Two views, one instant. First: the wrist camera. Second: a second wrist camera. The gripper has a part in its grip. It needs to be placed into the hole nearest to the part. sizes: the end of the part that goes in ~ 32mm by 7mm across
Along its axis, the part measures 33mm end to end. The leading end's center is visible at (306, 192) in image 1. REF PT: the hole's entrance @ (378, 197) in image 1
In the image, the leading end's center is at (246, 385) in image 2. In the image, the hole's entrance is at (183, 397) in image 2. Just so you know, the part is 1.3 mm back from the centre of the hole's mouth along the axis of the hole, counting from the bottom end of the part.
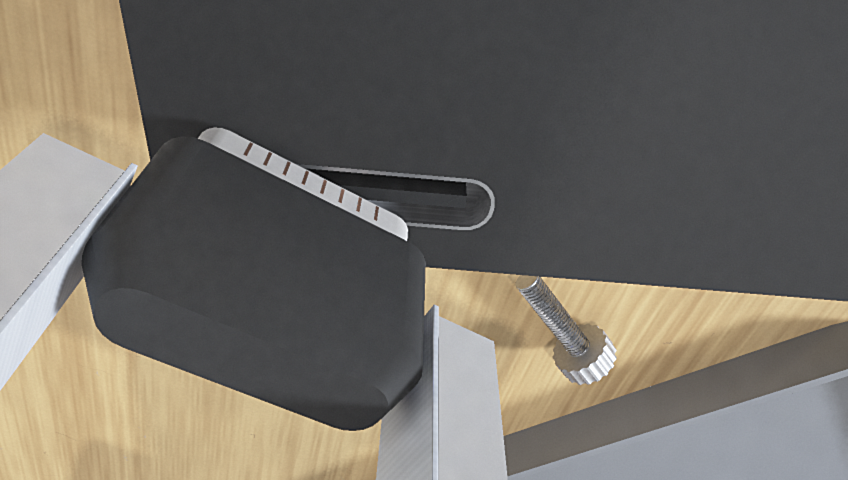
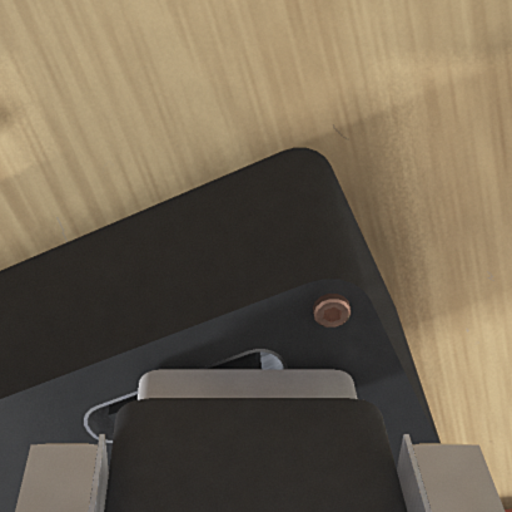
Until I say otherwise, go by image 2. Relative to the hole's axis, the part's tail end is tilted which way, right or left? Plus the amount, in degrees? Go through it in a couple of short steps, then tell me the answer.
Leading end at (246, 385)
20 mm back along its center line: (253, 499)
If it were straight, that would be at (253, 499)
The difference has a component of 0.0 px right
At about 7.85 px/mm, that's 0.0 / 7.85 = 0.0 mm
Its tail end leans asin(0.0 / 20) = 0° that way
Answer: 0 degrees
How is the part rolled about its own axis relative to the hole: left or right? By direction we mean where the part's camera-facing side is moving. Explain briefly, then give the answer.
Across its leading end, its midline runs from (139, 385) to (352, 385)
Matched to the hole, that would run from (152, 418) to (345, 350)
So it's rolled about 26° right
Answer: right
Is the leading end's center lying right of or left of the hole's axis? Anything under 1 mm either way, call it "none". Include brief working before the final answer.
Leading end at (246, 385), hole at (183, 397)
Gap along the axis ≈ 1.3 mm
Pushed straight in, it lands at (245, 379)
Its miss has a component of 62.4 px right
Scale that way ≈ 6.57 px/mm
Offset = 62.4 / 6.57 = 9.5 mm
Answer: right
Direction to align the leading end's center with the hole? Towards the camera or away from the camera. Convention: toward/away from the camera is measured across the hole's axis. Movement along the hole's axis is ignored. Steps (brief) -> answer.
Image 2: leading end at (246, 385), hole at (183, 397)
Image 1: leading end at (306, 192), hole at (378, 197)
Let g be the gap along the axis, d the offset away from image 2's camera, and s the offset to the right in image 2
s ≈ 9.5 mm
In image 2 it looks -1.9 mm out along the axis: 0.72 g + 0.7 d - 0.04 s = -1.9
In image 1 it looks 0.8 mm out along the axis: 0.54 g - 0.79 d - 0.29 s = 0.8
Solving: g = 1.4 mm, d = -3.6 mm
Answer: away
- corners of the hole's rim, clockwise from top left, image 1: (264, 164), (493, 184), (485, 228), (267, 210)
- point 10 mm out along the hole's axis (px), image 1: (372, 237)
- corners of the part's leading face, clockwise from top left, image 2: (138, 368), (354, 368), (349, 402), (140, 402)
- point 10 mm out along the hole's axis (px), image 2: (182, 449)
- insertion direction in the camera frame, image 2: [0.00, -0.53, 0.85]
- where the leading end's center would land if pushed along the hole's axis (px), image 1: (308, 187)
